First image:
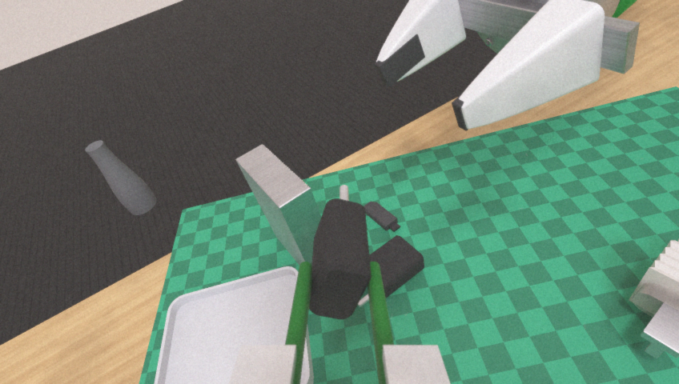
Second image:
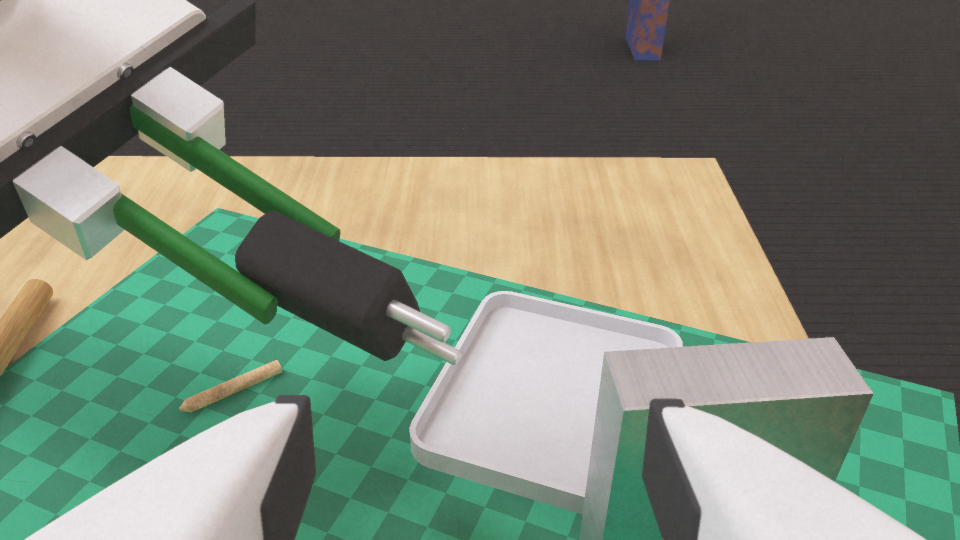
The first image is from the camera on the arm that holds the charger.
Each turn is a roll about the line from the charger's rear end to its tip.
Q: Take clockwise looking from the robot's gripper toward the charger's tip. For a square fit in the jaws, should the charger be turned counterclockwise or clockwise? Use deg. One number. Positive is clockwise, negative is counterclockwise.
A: -17
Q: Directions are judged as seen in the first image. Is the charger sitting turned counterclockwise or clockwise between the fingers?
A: Clockwise
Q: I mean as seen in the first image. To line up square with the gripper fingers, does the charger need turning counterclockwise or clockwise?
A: Counterclockwise
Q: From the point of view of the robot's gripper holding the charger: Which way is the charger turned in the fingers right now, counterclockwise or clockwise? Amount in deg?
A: Clockwise, 17°
